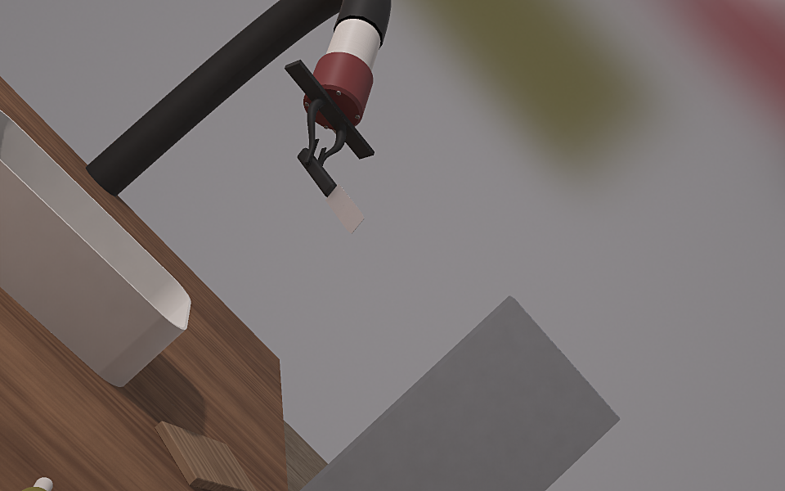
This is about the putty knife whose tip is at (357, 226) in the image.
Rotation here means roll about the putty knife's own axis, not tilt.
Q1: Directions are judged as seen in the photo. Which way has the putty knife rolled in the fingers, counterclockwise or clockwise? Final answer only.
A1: Counterclockwise

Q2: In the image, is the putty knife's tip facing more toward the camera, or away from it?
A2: Toward
